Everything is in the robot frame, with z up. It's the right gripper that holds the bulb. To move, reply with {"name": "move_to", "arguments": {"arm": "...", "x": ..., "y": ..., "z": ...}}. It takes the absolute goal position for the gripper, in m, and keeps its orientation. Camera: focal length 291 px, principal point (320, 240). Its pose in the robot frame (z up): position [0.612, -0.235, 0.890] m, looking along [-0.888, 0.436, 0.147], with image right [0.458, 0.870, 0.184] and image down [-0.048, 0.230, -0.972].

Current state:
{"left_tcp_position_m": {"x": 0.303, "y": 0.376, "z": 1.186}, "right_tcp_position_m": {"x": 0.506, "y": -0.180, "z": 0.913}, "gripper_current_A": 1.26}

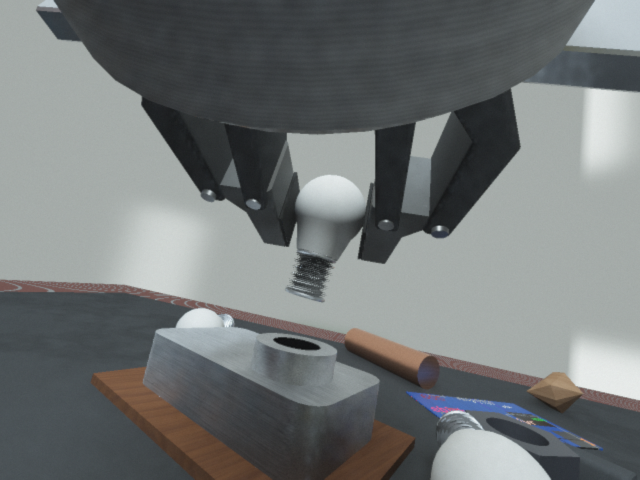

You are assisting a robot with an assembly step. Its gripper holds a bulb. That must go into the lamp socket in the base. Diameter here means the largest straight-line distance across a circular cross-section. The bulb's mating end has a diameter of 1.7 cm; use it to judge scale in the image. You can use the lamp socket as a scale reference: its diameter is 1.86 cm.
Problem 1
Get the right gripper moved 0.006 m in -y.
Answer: {"name": "move_to", "arguments": {"arm": "right", "x": 0.506, "y": -0.186, "z": 0.913}}
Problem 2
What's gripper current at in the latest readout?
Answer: 1.26 A
